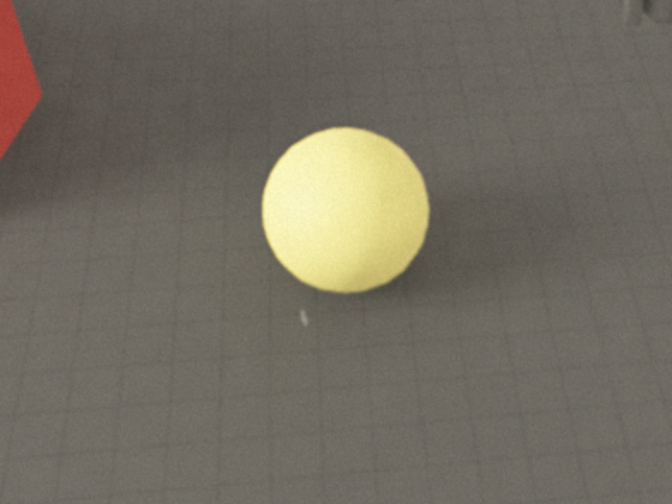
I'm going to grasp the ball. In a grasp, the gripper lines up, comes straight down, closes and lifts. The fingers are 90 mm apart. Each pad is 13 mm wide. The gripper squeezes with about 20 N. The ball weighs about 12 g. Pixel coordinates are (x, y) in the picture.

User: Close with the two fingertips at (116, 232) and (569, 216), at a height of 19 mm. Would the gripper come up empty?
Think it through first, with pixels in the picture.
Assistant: Way in: clear.
The fingers overlap it by 14 mm from their tips.
Width at the pads: 32 mm
Once gripped, the pads press on it about 10° from head-on.
Weight: about 12 g
Center of mass: (346, 210), 6 mm horizontally from the middle of where it's gripped
The pads can hold that.
Answer: No.
